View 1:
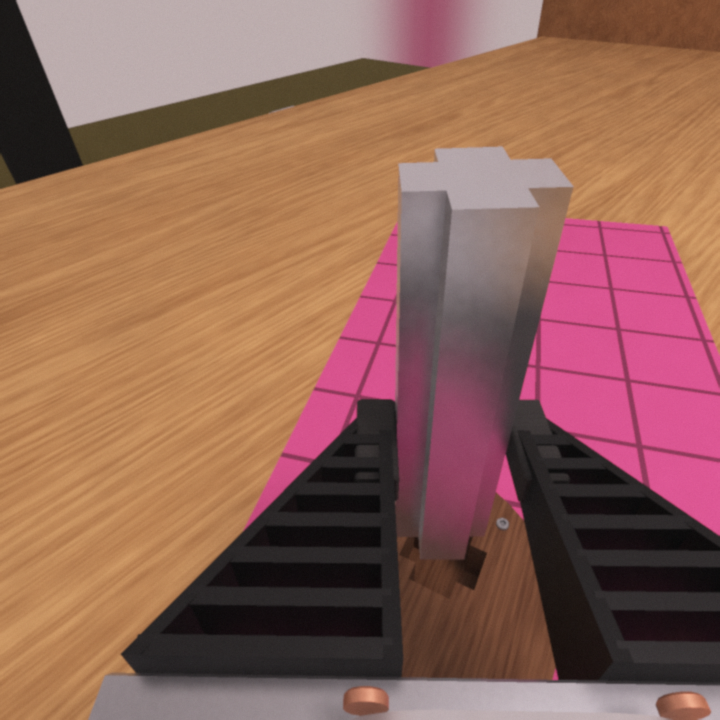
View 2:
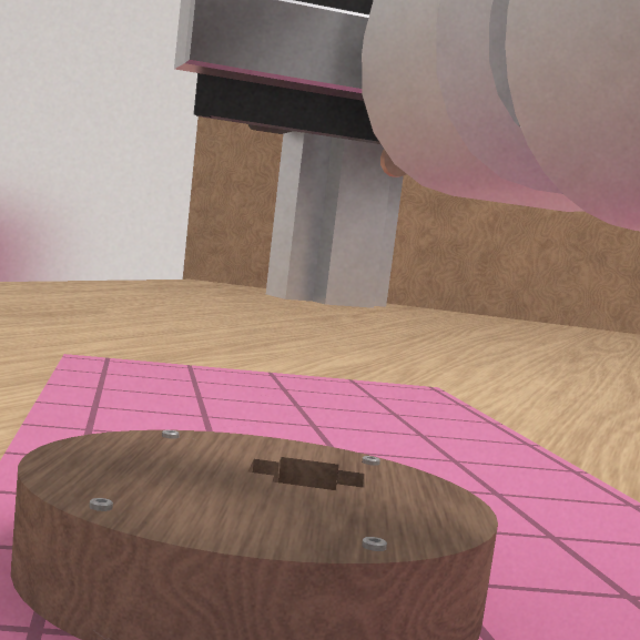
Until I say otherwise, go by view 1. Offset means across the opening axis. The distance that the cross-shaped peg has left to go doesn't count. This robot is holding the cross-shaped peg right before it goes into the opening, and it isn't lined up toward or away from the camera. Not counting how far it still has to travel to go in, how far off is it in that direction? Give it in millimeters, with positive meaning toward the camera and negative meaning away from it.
+11.5 mm

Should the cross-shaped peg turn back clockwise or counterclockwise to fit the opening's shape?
clockwise

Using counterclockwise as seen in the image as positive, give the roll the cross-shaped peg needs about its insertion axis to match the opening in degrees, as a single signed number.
-27

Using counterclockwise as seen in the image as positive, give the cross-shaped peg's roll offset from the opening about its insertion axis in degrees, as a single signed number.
27

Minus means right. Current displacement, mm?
3.0 mm

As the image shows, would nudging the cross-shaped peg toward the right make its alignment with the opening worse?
No

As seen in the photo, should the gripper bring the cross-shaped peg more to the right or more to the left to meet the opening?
It should bring it more to the right.
